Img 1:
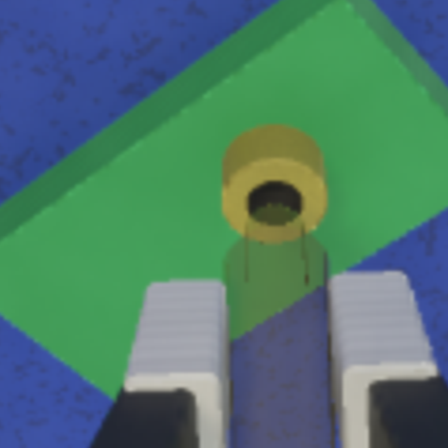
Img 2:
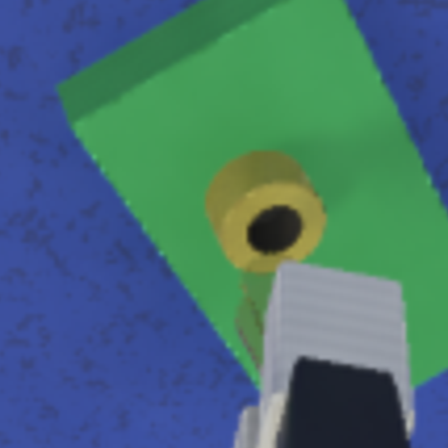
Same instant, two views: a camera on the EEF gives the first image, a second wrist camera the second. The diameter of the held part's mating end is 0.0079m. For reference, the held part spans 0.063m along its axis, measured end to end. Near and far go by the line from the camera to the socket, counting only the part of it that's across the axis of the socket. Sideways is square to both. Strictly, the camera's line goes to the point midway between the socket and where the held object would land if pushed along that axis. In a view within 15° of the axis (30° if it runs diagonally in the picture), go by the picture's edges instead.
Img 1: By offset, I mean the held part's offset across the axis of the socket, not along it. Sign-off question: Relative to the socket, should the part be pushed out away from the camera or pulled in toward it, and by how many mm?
Out away from the camera, 4.1 mm

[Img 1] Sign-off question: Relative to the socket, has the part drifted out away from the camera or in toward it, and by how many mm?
In toward the camera, 4.1 mm
